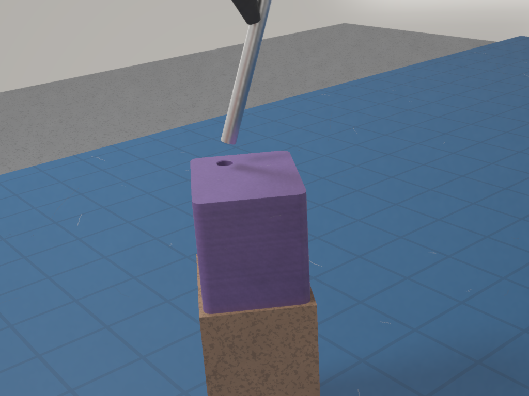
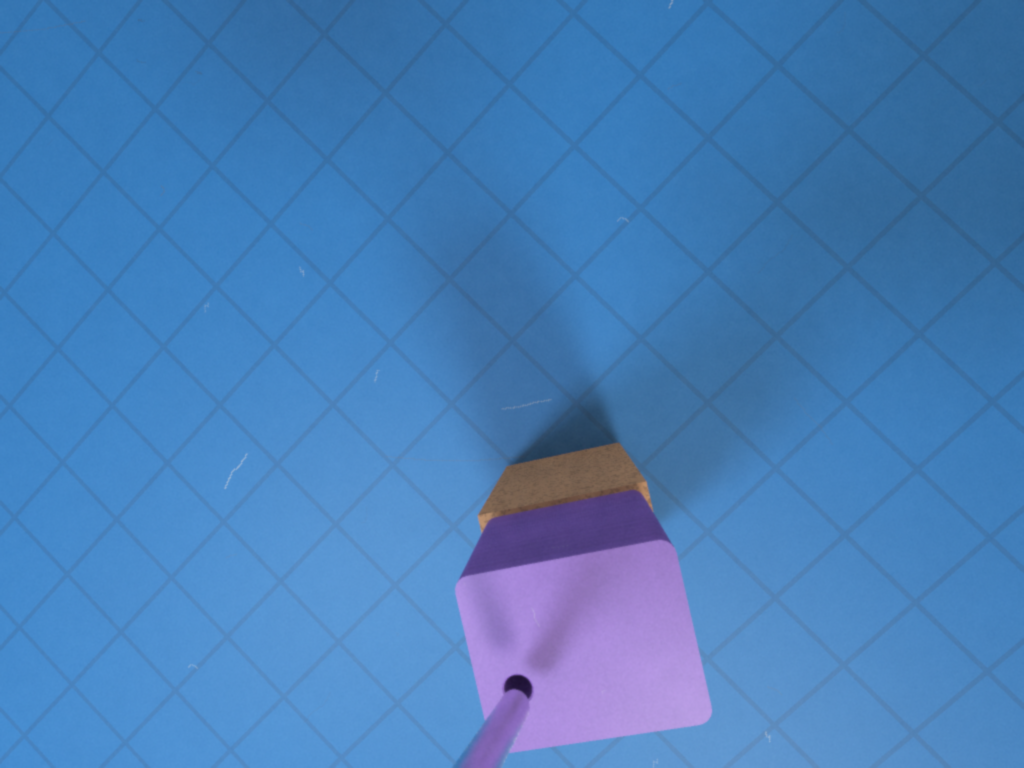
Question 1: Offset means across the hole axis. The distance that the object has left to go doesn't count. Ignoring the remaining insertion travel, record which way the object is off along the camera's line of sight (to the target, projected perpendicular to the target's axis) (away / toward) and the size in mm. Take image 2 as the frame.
Toward, 2 mm
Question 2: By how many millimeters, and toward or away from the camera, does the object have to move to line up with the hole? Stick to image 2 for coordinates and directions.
2 mm away from the camera.
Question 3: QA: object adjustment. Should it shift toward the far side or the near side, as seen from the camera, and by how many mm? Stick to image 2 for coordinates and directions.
Far side, 2 mm
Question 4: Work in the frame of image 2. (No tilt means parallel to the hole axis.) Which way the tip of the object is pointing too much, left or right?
It points too much to the right.
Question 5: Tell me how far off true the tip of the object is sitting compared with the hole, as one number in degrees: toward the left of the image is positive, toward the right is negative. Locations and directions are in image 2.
-8°
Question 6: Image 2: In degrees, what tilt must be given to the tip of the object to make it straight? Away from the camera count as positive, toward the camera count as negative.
-16°
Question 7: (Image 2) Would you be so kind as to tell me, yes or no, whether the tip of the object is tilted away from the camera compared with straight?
Yes
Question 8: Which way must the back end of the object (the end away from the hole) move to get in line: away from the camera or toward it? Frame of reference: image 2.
Away from the camera
